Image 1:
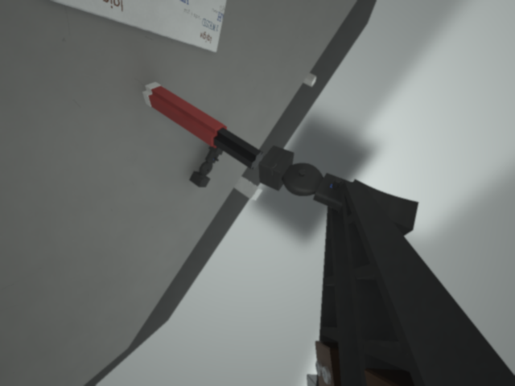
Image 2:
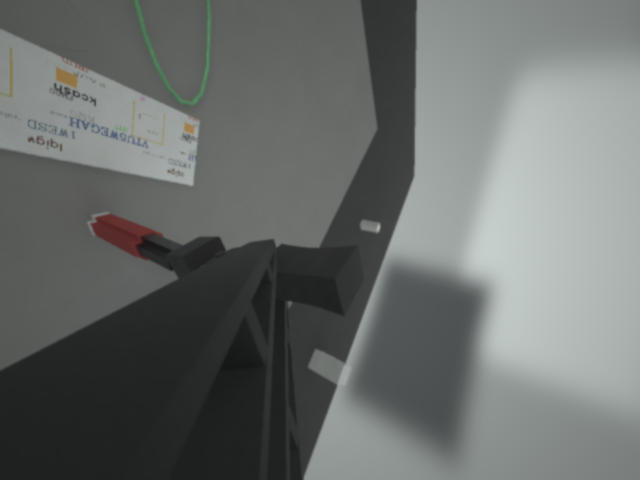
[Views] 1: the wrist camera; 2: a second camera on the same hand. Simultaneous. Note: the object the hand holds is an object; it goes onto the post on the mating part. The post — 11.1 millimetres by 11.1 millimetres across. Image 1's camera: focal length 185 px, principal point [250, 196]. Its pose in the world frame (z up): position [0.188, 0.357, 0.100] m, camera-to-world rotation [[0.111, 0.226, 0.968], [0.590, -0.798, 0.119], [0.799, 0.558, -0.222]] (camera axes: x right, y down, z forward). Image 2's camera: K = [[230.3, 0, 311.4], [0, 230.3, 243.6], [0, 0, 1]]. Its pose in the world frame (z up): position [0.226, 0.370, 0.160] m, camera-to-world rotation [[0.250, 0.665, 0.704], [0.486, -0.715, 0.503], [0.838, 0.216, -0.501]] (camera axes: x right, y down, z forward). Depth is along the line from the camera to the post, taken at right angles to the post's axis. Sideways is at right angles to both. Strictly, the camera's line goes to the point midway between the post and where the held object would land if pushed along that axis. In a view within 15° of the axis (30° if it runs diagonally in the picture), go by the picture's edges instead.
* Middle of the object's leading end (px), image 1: [266, 164]
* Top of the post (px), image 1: [257, 160]
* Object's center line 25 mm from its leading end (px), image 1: [308, 181]
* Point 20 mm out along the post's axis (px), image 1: [287, 180]
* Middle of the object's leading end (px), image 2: [193, 262]
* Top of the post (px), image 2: [182, 260]
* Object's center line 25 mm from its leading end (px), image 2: [233, 266]
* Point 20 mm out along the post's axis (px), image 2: [212, 273]
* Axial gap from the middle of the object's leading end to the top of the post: 5.3 mm
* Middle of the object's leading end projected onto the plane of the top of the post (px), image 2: [186, 258]
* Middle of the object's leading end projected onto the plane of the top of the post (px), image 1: [258, 159]

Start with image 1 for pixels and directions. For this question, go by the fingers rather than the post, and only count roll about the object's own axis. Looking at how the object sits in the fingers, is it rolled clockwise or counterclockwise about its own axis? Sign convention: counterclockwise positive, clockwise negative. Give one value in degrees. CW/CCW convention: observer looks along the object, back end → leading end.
0

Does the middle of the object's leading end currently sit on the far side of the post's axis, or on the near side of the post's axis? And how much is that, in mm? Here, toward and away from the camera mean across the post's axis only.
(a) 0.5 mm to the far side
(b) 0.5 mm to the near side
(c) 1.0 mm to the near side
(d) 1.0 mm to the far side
d

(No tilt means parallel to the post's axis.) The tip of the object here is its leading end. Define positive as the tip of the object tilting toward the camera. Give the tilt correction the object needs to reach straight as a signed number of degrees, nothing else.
7

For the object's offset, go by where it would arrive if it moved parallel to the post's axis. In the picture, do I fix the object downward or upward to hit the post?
Fix it downward in the picture.

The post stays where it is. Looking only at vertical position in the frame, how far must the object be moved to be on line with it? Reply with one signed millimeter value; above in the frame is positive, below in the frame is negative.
-1.0 mm

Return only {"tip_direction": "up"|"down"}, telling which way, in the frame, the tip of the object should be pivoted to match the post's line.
{"tip_direction": "up"}

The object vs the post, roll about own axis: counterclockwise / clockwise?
Counterclockwise

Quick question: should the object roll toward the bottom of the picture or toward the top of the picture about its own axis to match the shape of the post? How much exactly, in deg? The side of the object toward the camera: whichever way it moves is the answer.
8° up
